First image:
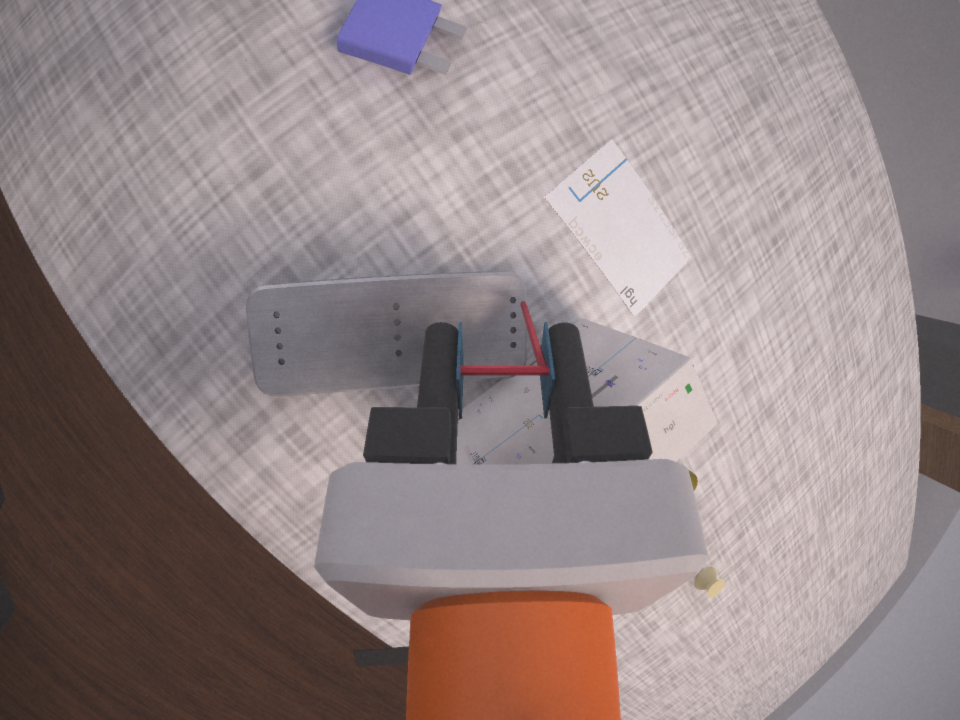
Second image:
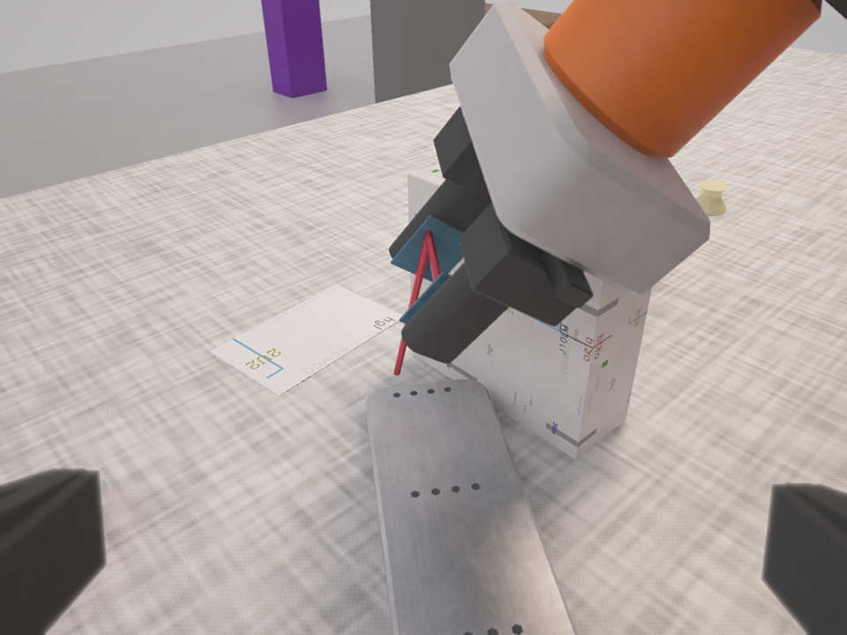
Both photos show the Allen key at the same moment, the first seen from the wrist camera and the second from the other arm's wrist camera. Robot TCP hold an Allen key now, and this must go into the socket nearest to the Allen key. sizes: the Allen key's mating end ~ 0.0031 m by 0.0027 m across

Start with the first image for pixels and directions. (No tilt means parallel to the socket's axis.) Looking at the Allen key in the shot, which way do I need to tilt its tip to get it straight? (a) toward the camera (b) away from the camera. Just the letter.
a
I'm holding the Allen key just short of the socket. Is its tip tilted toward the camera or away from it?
Away from the camera.
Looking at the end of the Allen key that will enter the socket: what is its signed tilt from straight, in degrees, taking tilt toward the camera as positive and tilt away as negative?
-9°
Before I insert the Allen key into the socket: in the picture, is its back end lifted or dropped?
Dropped
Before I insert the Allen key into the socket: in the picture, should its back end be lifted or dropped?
Lifted
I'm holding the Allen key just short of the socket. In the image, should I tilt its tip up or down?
Down
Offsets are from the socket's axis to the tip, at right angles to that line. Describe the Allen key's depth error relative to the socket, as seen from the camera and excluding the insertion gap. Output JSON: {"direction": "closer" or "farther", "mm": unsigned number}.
{"direction": "farther", "mm": 1.8}
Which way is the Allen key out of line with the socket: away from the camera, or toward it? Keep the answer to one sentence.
It is out of line away from the camera.
